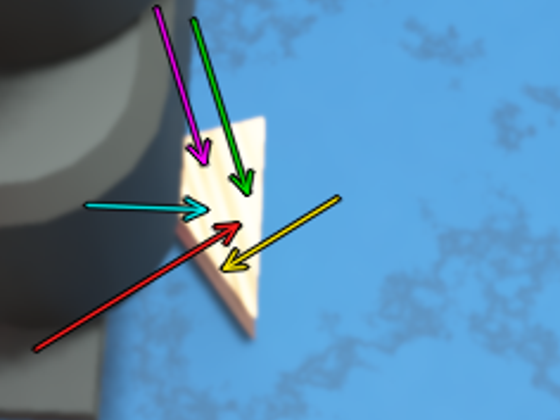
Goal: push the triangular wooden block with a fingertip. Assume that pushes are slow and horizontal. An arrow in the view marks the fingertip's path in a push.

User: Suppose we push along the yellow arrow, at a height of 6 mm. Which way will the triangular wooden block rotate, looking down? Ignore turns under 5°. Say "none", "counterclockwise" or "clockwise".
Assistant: clockwise
